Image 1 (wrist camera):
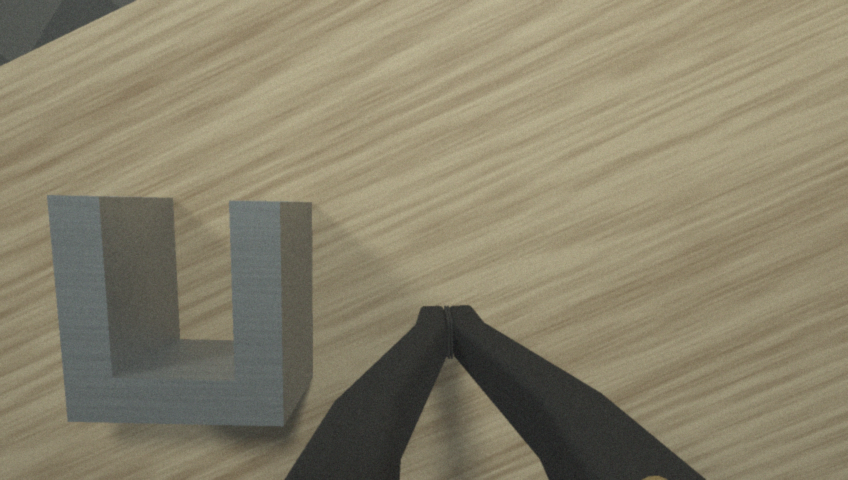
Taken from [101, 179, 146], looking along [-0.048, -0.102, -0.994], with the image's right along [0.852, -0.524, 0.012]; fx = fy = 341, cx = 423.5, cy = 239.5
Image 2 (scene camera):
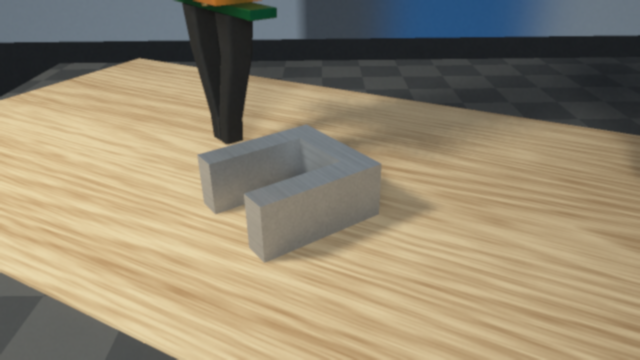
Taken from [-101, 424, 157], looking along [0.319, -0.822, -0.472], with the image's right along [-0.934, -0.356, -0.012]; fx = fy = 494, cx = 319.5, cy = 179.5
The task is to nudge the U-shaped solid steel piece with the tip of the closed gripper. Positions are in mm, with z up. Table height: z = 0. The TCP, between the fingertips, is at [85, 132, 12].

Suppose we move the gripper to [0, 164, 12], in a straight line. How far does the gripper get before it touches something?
About 45 mm
